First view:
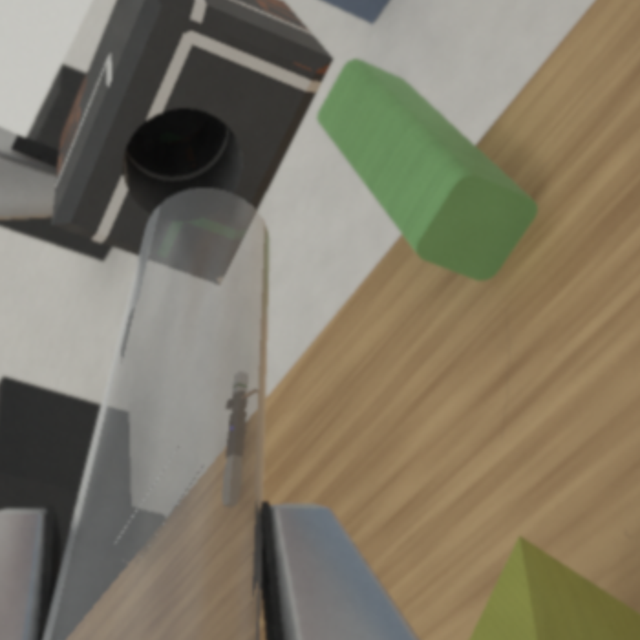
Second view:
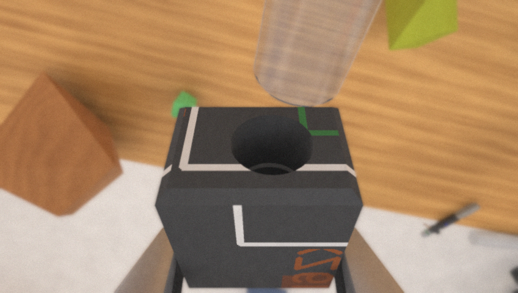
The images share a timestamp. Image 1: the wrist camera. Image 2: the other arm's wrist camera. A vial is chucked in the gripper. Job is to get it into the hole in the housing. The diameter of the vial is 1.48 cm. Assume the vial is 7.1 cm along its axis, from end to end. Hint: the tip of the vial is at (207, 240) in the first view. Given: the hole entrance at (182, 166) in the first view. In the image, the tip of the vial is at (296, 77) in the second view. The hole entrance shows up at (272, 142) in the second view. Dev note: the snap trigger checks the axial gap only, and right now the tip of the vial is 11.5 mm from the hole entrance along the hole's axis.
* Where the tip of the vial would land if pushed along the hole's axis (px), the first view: (198, 202)
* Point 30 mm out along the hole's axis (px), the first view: (205, 272)
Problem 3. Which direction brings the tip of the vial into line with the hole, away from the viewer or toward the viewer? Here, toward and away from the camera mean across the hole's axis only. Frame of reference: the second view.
Toward
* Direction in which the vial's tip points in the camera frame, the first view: [0.11, -0.50, 0.86]
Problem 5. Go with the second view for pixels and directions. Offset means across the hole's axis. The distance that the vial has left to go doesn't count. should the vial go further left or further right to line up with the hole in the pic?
further left
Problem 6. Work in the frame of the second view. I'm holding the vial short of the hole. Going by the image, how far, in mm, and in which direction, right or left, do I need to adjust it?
3 mm, left
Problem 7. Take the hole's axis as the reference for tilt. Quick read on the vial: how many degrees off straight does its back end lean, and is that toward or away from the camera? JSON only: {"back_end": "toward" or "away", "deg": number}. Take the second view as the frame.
{"back_end": "toward", "deg": 6}
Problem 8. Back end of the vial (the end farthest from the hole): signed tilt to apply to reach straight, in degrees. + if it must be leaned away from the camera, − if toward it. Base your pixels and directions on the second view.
6°
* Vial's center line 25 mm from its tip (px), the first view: (189, 369)
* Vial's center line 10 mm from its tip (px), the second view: (313, 24)
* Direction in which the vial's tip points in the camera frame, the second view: [-0.15, 0.59, 0.79]
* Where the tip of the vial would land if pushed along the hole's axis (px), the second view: (291, 127)
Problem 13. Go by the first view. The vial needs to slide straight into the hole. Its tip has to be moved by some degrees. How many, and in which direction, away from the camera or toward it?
3 degrees, away from the camera.
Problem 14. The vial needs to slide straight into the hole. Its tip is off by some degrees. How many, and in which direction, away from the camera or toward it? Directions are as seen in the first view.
3 degrees, toward the camera.
